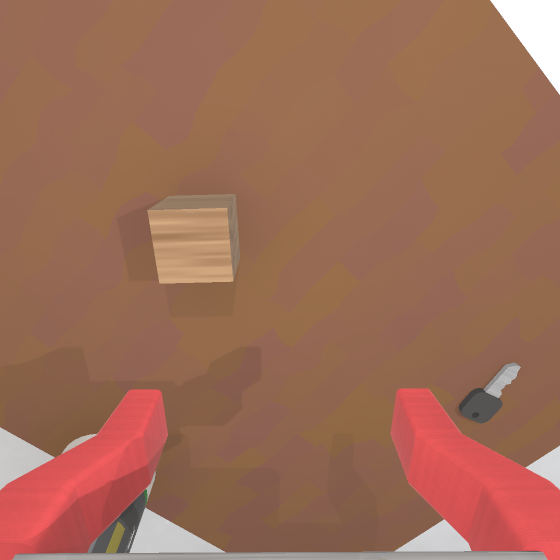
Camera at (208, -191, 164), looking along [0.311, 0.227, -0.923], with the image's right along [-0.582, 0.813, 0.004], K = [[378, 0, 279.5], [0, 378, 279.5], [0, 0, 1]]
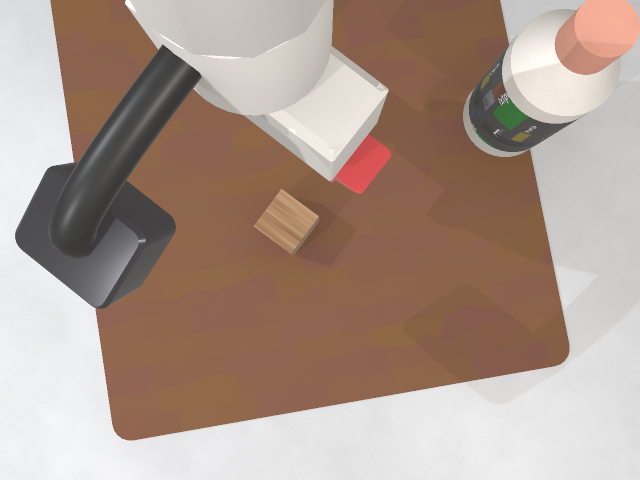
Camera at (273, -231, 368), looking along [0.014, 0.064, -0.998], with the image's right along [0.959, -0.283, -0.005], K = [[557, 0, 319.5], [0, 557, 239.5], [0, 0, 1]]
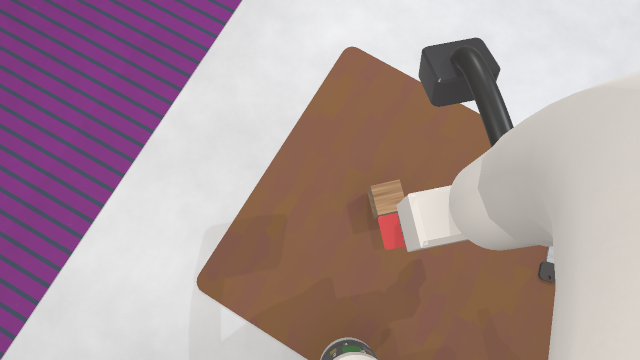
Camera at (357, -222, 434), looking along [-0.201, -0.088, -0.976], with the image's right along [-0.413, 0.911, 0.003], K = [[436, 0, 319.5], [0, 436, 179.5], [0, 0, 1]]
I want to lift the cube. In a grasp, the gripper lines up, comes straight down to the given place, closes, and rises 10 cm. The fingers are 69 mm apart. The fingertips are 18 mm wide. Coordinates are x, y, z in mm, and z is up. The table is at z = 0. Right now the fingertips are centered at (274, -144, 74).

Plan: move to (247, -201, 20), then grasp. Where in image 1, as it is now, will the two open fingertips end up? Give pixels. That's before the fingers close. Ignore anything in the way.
(104, 198) and (287, 198)

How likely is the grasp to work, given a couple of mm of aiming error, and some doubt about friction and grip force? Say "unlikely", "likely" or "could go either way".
likely

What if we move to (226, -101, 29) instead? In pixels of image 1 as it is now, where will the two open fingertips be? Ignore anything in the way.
(350, 305) and (523, 304)

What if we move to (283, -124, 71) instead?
(206, 452) and (416, 451)
